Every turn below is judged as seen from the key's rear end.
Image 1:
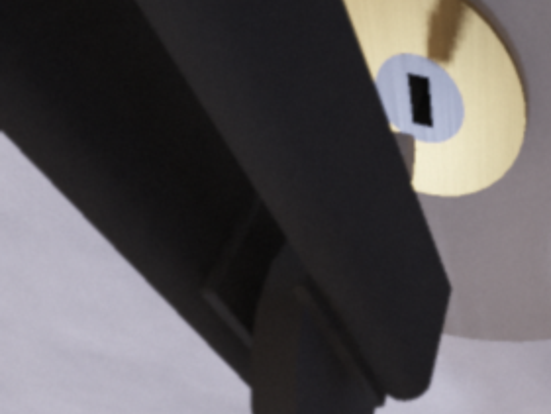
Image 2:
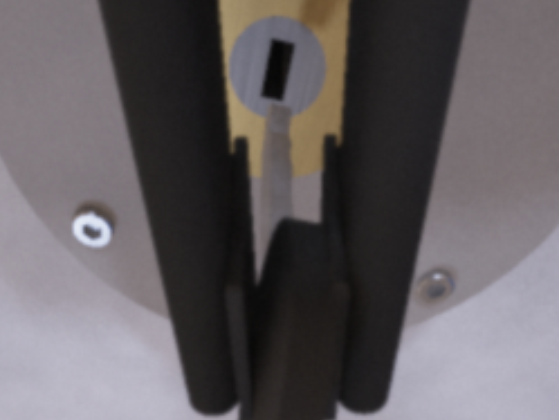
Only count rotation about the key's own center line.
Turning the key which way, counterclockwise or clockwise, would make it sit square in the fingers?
Counterclockwise
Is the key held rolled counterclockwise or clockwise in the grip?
Clockwise
